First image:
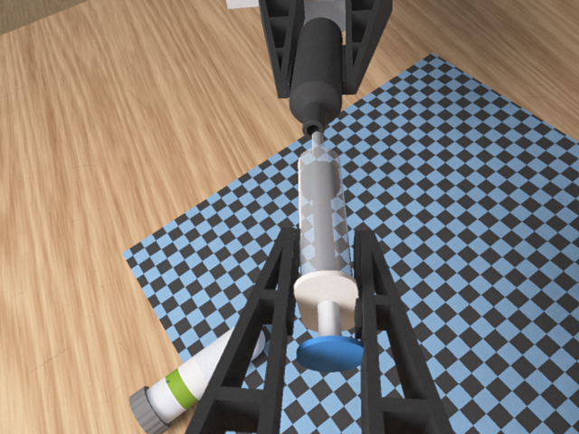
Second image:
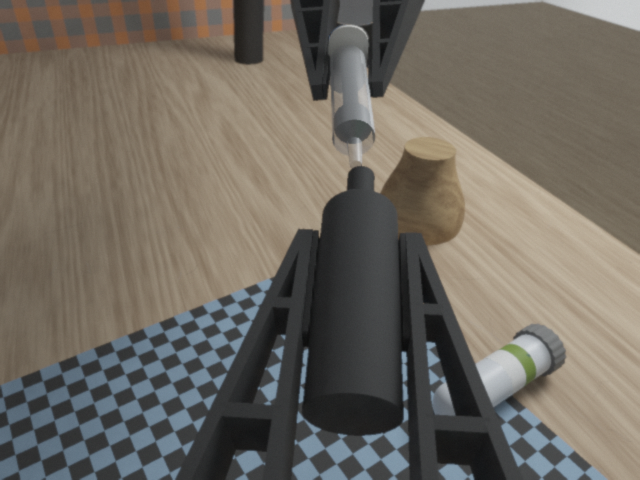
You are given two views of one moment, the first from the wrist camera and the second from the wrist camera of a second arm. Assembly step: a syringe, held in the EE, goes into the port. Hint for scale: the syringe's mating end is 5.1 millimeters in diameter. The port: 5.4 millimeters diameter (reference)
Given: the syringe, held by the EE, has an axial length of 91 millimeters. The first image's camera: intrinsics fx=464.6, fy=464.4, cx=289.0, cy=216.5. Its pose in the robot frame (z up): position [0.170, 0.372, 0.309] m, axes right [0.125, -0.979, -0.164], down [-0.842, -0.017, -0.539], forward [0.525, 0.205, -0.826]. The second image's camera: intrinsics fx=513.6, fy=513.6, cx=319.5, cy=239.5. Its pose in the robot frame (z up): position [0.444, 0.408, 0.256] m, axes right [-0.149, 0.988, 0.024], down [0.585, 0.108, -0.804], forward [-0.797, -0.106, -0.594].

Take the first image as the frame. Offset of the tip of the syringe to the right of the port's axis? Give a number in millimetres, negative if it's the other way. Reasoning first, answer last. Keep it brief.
Tip at (317, 135), port at (313, 130)
Gap along the axis ≈ 4.4 mm
Pushed straight in, it lands at (317, 129)
Its miss has a component of 4.4 px to the right
Scale that way ≈ 2.54 px/mm
Offset = 4.4 / 2.54 = 1.7 mm
So: 1.7

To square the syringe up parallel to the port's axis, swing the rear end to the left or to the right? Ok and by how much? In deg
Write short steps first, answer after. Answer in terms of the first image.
Tip at (317, 135)
50 mm back along its center line: (323, 235)
If it were straight, that would be at (310, 230)
The difference has a component of 13.4 px to the right
At about 3.19 px/mm, that's 13.4 / 3.19 = 4.2 mm
Its rear end leans asin(4.2 / 50) = 5° that way, so its tip points to the left
So: Left, 5°

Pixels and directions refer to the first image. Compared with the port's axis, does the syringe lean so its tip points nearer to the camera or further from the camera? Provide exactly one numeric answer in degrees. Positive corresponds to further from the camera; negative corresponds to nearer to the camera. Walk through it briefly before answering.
If it were straight, the syringe would be seen about 36° from end-on
It's seen about 38° from end-on
Its rear end leans 38 - 36 = 2° further from the camera, so its tip points nearer to the camera
So: -2

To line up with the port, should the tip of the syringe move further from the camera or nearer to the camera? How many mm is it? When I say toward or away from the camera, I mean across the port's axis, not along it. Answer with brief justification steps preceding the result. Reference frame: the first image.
The first image: tip at (317, 135), port at (313, 130)
The second image: tip at (355, 165), port at (361, 175)
Let g be the gap along the axis, d the offset away from the first image's camera, and s the offset to the right in the first image
s ≈ 1.7 mm
In the first image it looks 1.9 mm out along the axis: 0.58 g + 0.82 d - 0.01 s = 1.9
In the second image it looks 3.3 mm out along the axis: 0.65 g - 0.75 d - 0.1 s = 3.3
Solving: g = 4.4 mm, d = -0.8 mm
So: Further, 0.8 mm
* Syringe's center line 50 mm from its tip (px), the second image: (349, 89)
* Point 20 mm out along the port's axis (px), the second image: (362, 138)
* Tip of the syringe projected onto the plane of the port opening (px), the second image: (355, 174)
